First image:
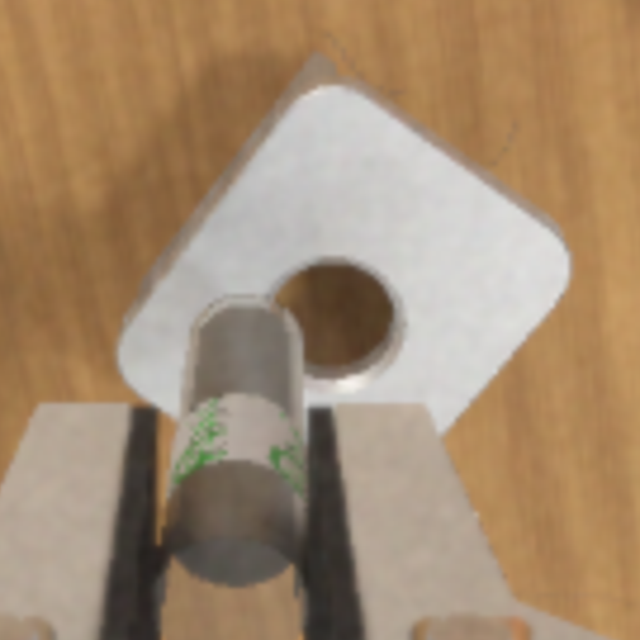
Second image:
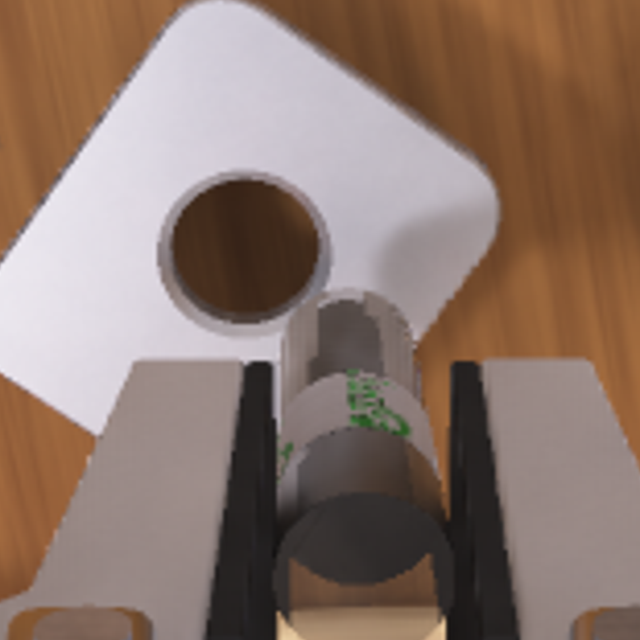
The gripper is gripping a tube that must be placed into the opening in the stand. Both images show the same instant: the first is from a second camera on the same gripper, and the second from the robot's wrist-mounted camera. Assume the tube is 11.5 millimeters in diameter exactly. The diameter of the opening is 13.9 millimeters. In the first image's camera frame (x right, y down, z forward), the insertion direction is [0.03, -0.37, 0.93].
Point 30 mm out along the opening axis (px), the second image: [234, 348]
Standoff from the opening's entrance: 0.0157 m
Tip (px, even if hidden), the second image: [347, 349]
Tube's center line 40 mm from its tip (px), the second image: [360, 520]
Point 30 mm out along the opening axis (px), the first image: [339, 449]
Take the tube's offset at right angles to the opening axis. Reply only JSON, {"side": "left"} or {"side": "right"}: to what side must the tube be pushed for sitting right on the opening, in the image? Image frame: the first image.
{"side": "right"}
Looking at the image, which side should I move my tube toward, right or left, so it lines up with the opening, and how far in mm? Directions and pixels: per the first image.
Right, 9.0 mm
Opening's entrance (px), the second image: [244, 255]
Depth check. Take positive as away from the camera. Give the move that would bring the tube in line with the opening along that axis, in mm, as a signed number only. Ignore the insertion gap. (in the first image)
+4.6
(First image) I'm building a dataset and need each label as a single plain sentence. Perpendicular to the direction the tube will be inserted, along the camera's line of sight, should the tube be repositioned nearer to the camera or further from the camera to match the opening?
It should be repositioned further from the camera.
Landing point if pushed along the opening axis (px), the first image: [248, 286]
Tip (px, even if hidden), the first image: [245, 343]
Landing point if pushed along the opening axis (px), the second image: [343, 301]
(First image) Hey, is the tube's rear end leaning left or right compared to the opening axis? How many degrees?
0.0°
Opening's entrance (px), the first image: [332, 325]
